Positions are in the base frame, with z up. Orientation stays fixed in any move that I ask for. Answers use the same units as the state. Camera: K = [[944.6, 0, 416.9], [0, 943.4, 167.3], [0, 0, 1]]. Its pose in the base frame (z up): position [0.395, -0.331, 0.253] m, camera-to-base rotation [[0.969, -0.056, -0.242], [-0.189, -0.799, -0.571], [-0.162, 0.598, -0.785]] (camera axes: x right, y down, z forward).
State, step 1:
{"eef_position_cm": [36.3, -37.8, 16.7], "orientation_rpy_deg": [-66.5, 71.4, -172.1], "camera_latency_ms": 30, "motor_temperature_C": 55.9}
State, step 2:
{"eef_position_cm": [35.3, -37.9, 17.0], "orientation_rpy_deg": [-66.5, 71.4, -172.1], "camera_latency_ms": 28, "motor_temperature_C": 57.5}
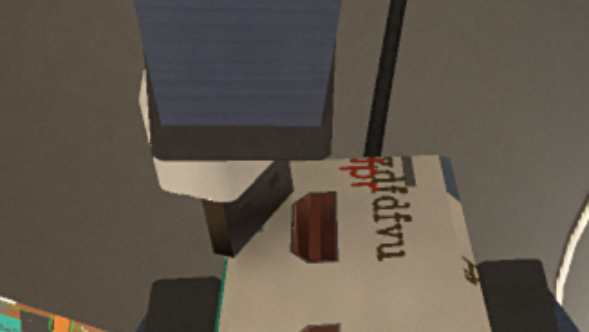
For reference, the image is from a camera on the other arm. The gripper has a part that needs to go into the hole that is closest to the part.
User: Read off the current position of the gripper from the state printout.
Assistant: [35.3, -37.9, 17.0]

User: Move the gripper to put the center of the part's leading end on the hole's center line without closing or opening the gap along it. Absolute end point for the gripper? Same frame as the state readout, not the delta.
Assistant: [36.0, -38.0, 16.8]
